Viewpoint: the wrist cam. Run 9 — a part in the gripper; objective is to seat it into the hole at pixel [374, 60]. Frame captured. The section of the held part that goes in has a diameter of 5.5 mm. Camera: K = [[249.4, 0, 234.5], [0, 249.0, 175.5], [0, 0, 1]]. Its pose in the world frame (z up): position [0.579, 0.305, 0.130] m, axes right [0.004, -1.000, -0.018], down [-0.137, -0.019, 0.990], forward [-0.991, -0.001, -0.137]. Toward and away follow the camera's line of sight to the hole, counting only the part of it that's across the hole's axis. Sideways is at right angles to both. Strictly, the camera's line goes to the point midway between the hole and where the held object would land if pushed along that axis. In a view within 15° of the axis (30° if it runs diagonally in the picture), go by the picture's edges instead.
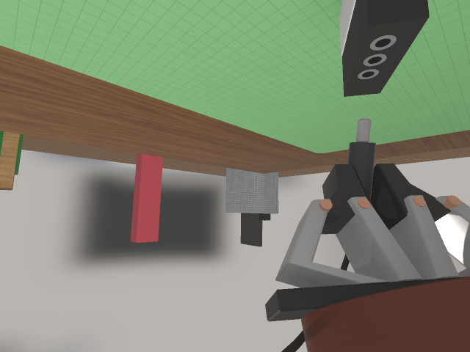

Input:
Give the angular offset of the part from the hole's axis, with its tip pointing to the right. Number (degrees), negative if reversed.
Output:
8

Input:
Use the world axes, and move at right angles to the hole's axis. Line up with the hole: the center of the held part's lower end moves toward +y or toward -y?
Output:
-y

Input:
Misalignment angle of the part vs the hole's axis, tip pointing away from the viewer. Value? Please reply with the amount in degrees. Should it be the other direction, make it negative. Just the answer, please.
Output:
-10

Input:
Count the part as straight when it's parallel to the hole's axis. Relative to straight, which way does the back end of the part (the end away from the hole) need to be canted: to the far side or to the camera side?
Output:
Camera side

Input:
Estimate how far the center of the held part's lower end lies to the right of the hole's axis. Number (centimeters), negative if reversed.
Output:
-0.56

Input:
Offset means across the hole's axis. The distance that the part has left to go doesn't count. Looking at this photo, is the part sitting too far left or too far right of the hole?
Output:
It's sitting too far left.

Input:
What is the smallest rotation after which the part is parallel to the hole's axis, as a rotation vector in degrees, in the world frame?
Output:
[2, 13, 0]

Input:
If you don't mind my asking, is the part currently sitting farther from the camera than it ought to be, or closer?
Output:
closer

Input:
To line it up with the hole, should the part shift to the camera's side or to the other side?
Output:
the other side

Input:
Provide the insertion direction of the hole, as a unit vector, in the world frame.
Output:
[0.00, 0.00, -1.00]

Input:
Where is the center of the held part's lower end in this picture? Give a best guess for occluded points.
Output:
(364, 119)

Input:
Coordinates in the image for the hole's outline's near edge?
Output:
(374, 56)

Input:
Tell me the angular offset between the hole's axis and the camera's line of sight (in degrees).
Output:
61

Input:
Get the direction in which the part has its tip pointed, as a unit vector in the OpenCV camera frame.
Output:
[0.05, -1.00, -0.08]

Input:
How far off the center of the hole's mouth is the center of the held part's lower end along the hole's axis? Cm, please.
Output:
3.01 cm

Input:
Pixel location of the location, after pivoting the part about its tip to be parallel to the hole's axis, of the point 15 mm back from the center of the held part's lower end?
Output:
(366, 150)

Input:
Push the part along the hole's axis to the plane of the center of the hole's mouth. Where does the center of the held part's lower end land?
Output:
(361, 58)
